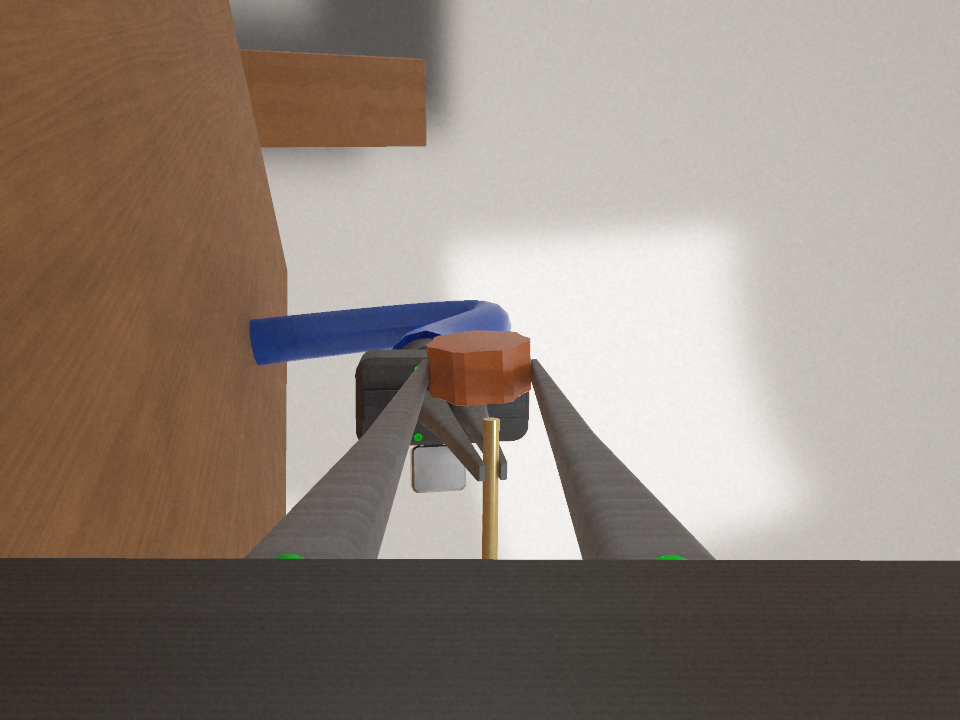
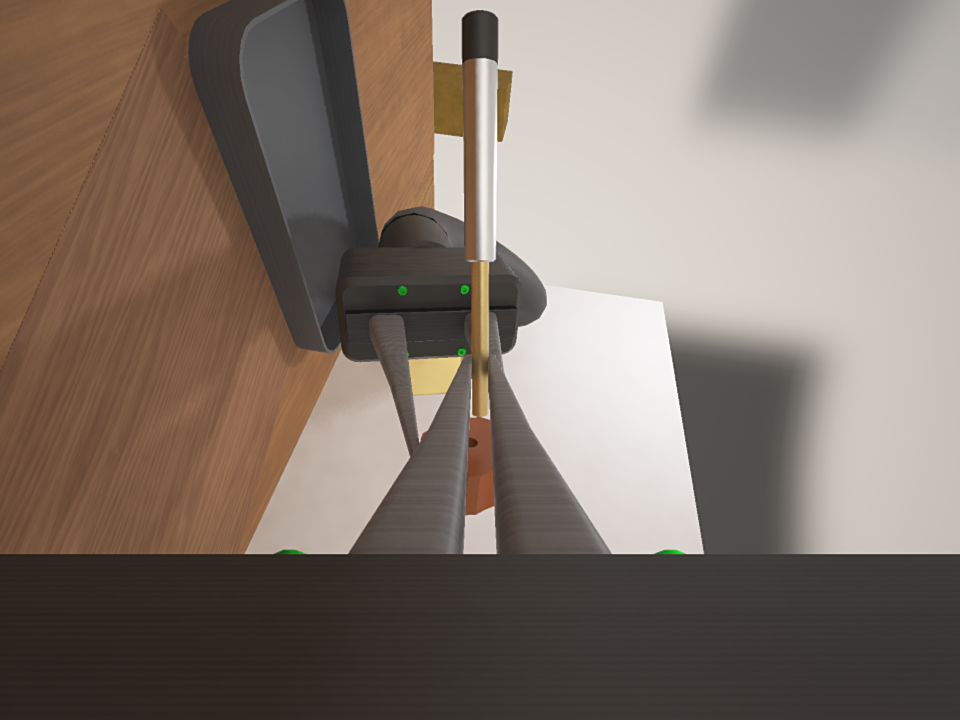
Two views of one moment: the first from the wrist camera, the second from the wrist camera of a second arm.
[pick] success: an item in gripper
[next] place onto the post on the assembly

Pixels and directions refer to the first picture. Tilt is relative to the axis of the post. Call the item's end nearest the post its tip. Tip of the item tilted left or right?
Right
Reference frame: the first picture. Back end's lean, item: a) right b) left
b
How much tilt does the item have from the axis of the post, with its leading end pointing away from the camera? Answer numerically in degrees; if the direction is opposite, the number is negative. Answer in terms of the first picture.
11.1
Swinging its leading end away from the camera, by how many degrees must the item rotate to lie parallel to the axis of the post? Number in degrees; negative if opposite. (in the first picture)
-11.1
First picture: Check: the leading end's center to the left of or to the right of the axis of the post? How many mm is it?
Left, 4 mm
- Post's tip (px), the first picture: [491, 419]
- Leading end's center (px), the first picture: [480, 388]
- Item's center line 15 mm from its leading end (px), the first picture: [478, 346]
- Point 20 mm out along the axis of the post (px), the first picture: [491, 361]
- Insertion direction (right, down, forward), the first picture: [-0.01, 1.00, 0.07]
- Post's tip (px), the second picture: [479, 413]
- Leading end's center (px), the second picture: [469, 442]
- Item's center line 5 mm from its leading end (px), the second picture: [468, 453]
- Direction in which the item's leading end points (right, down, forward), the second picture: [0.09, -0.89, -0.44]
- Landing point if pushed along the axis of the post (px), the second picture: [469, 415]
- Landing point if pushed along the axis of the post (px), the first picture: [480, 418]
